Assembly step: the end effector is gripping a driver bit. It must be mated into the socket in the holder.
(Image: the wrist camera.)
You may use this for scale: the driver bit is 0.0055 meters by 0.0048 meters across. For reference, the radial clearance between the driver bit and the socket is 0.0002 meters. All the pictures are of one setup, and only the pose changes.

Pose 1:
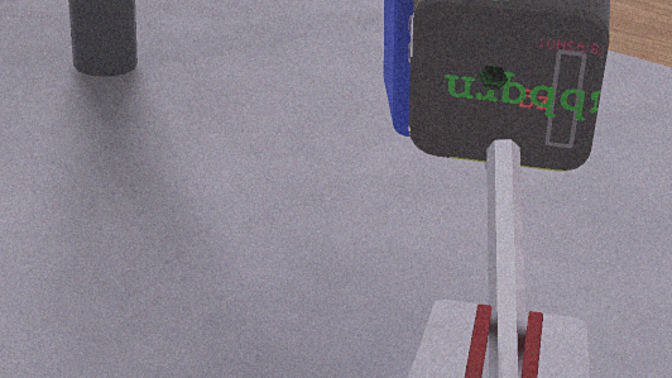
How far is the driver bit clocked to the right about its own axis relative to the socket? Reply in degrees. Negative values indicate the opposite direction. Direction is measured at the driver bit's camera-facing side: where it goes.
-5.4
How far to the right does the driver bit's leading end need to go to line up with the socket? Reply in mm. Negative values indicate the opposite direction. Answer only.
-4.3

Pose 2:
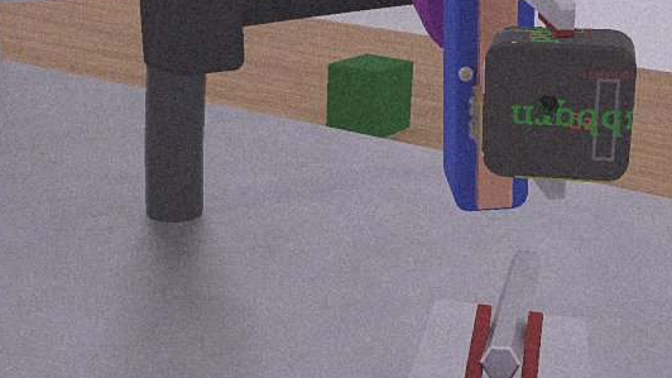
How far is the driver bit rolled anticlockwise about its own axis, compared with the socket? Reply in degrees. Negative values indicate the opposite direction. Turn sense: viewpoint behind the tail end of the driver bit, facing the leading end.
2.3
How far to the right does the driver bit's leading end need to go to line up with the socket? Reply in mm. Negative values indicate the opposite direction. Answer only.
-0.9

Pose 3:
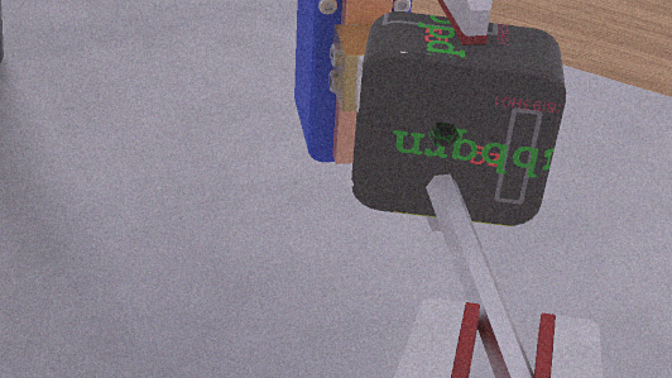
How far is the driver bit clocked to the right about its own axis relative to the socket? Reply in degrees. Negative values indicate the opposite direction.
-4.5

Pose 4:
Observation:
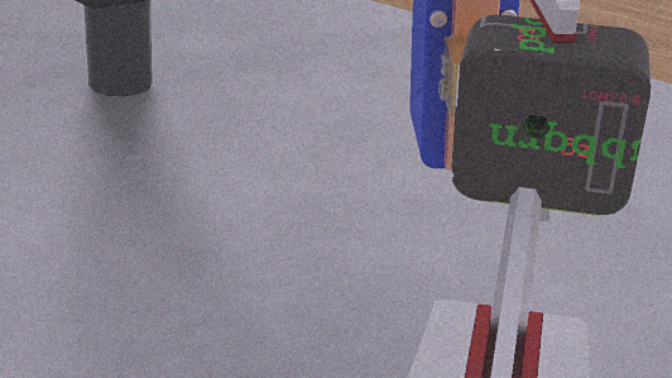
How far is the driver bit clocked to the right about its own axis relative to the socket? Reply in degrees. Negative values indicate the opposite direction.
0.0
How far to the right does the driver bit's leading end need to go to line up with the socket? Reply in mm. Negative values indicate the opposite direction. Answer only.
0.0

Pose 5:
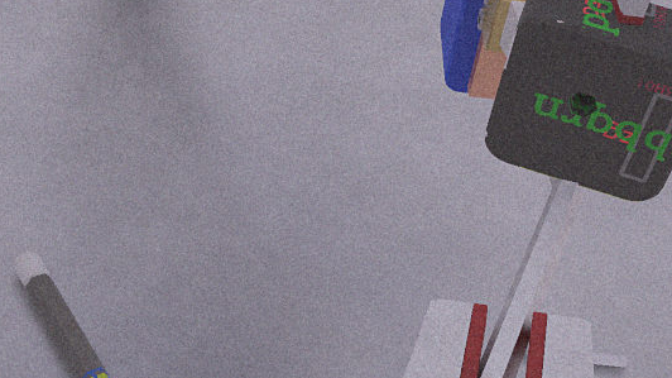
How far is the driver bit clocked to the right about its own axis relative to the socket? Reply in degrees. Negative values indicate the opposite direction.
-9.6
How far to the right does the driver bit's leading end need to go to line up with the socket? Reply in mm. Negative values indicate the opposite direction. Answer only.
-0.9

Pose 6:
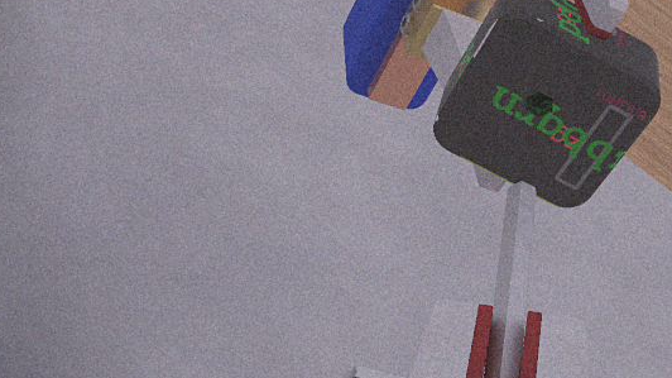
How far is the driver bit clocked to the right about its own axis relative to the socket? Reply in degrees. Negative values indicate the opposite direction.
-1.0
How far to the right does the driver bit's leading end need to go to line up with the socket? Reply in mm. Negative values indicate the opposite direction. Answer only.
0.8

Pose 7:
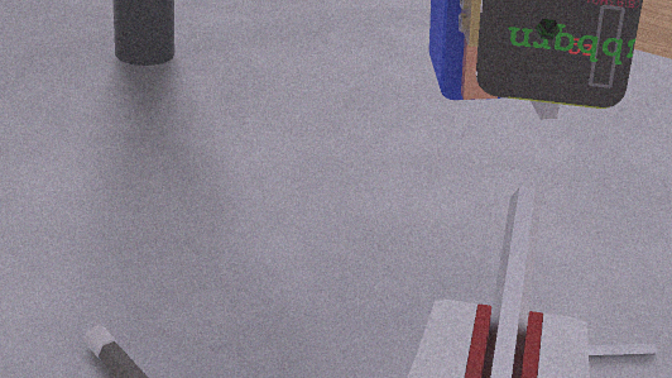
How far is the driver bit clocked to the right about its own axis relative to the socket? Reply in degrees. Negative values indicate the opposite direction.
0.0
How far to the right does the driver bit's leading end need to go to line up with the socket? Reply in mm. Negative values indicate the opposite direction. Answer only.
-0.2

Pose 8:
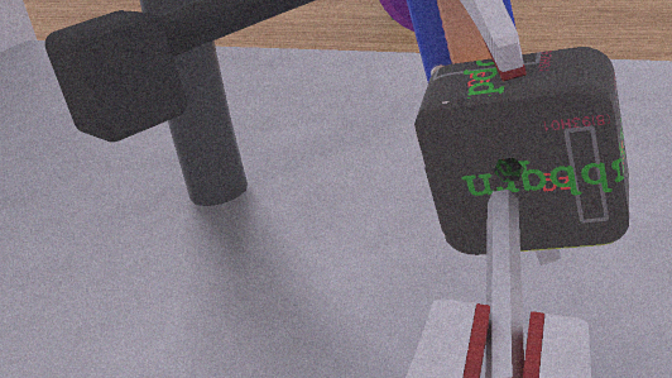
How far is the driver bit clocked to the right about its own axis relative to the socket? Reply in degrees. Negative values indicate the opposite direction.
0.4
